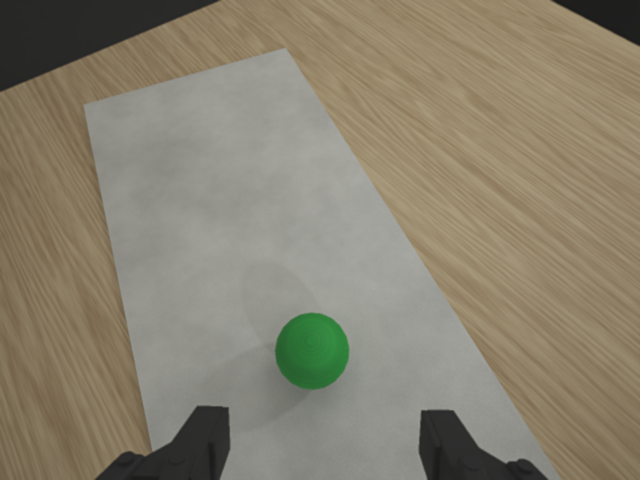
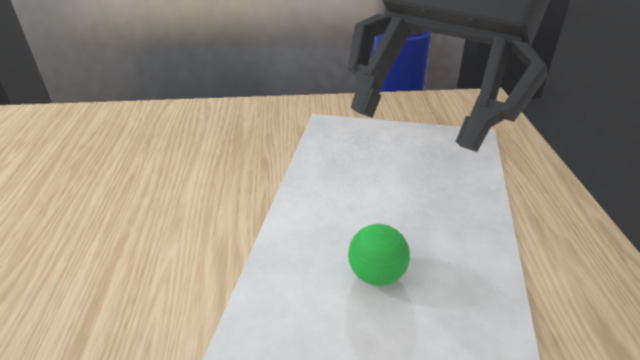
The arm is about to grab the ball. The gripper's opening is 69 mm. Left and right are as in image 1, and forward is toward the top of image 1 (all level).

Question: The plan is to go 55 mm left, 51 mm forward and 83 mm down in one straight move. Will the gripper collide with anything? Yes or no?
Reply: Yes
